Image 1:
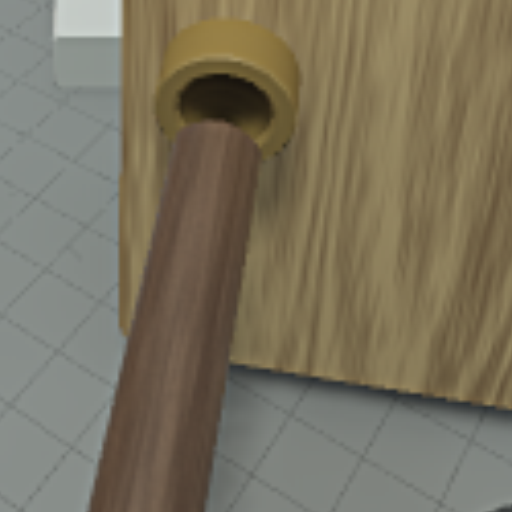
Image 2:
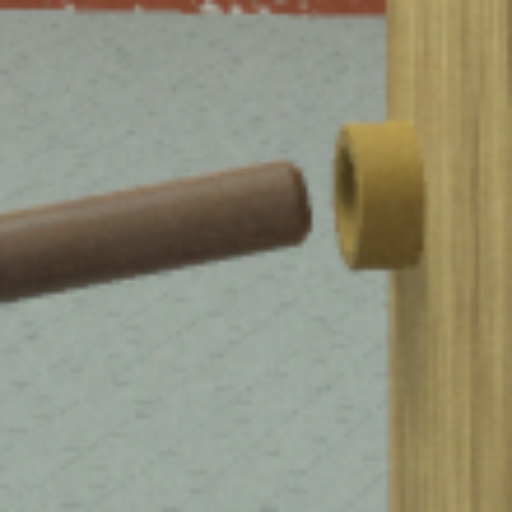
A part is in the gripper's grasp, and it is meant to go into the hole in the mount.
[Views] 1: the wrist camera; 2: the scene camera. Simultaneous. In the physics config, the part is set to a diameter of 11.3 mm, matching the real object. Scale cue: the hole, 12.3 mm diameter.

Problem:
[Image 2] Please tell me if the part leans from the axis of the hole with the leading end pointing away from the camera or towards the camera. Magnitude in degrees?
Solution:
Towards, 4 degrees
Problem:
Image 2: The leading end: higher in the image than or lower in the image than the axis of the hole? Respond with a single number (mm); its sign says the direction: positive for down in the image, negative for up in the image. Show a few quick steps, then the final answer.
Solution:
Leading end at (306, 199), hole at (346, 197)
Gap along the axis ≈ 5.1 mm
Pushed straight in, it lands at (346, 197)
Its miss has a component of 0.1 px up in the image
Scale that way ≈ 7.76 px/mm
Offset = 0.1 / 7.76 = 0.0 mm
Final answer: 0.0
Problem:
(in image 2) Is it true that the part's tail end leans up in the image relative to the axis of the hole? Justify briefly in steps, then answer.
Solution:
Leading end at (306, 199)
30 mm back along its center line: (67, 245)
If it were straight, that would be at (65, 211)
The difference has a component of 34.8 px down in the image
At about 7.93 px/mm, that's 34.8 / 7.93 = 4.4 mm
Its tail end leans asin(4.4 / 30) = 8° that way, so its leading end points up in the image
Final answer: No
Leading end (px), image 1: (219, 140)
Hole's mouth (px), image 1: (224, 114)
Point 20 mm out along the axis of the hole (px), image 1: (206, 228)
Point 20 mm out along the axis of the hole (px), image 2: (187, 205)
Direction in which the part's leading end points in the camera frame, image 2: [0.92, -0.18, 0.34]
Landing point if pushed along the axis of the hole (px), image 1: (223, 114)
